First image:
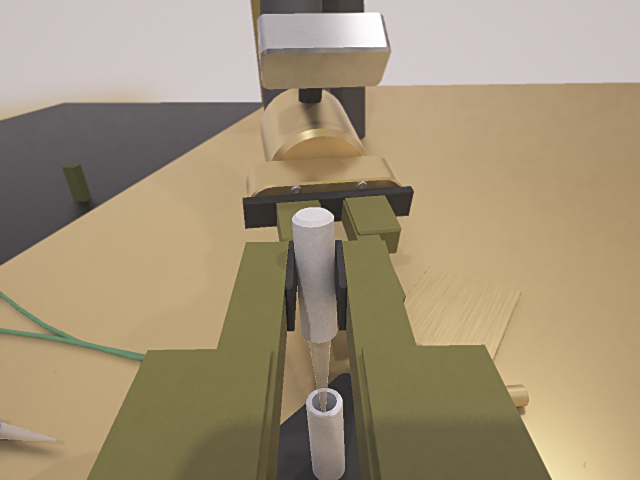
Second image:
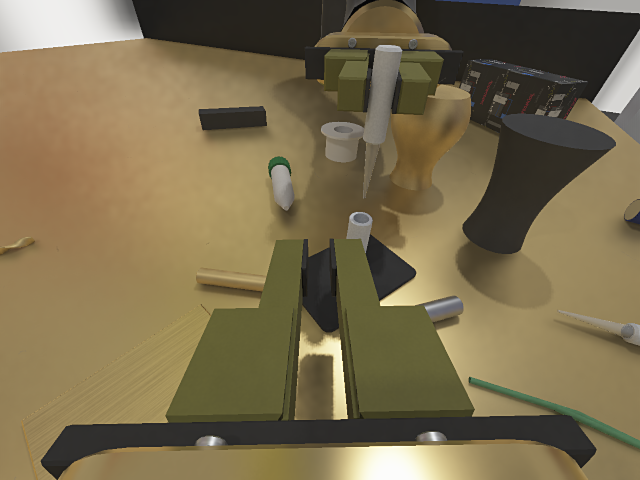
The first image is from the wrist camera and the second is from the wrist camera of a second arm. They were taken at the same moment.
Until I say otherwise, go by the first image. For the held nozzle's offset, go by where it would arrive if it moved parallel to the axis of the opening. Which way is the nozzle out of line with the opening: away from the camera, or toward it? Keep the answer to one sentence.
It is out of line toward the camera.

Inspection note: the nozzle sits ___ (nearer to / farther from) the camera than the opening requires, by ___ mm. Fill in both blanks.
Nearer to, 9.4 mm
